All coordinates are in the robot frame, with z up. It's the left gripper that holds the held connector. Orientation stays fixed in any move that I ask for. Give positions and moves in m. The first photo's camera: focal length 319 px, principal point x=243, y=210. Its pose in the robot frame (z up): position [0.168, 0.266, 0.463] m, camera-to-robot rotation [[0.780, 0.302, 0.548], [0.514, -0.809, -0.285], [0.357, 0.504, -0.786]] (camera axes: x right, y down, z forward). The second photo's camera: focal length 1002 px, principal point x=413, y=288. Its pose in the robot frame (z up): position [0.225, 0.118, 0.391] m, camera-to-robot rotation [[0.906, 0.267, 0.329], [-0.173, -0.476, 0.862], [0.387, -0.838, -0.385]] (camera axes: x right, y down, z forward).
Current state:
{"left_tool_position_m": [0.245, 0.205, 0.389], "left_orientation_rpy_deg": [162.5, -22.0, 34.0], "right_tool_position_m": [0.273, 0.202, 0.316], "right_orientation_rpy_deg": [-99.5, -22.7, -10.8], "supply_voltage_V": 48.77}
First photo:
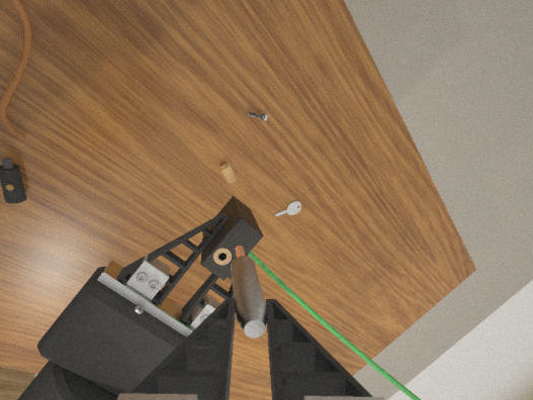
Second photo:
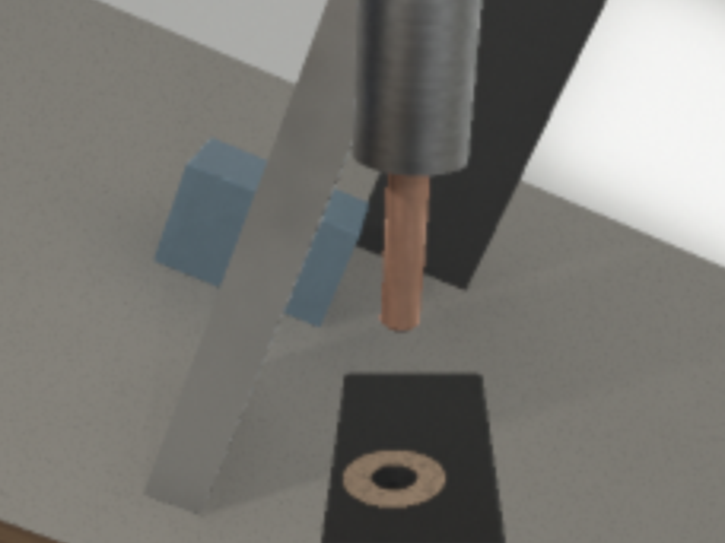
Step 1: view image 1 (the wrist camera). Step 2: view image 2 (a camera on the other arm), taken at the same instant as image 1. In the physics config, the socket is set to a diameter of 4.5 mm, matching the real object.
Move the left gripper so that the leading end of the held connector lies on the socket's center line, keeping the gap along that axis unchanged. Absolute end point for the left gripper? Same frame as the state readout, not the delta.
[0.242, 0.194, 0.389]
